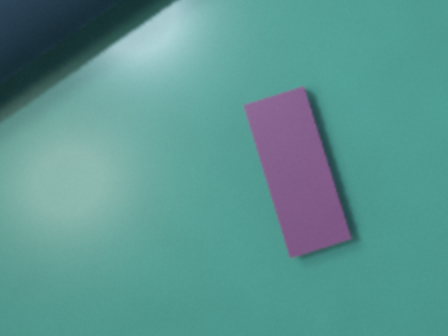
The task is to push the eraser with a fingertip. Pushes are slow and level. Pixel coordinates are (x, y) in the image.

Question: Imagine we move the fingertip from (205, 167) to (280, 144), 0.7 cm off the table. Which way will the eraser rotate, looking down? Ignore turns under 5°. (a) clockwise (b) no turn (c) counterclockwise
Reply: a

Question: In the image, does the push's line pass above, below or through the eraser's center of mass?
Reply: Above it

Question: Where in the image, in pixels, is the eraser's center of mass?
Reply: (297, 170)

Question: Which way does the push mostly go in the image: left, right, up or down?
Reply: right
